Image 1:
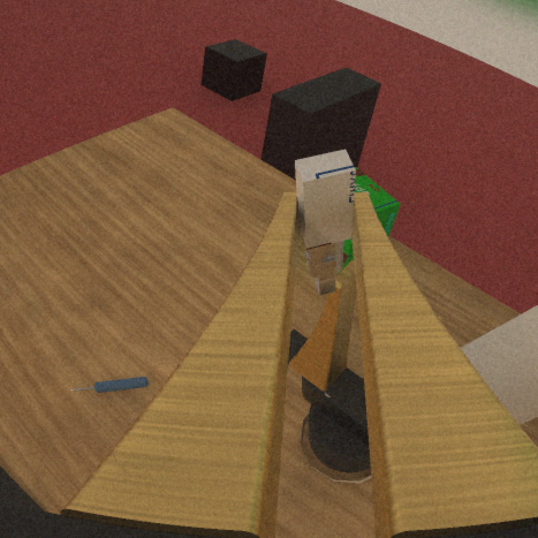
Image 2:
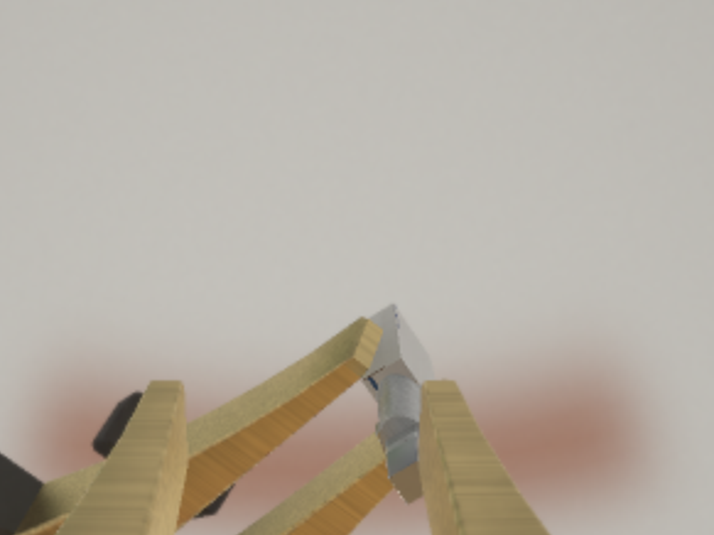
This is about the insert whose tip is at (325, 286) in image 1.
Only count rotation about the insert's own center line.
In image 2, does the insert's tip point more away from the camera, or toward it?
Toward
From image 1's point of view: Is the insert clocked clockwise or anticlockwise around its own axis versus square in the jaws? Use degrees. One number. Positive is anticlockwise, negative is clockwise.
17
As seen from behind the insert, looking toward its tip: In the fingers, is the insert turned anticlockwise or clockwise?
Anticlockwise
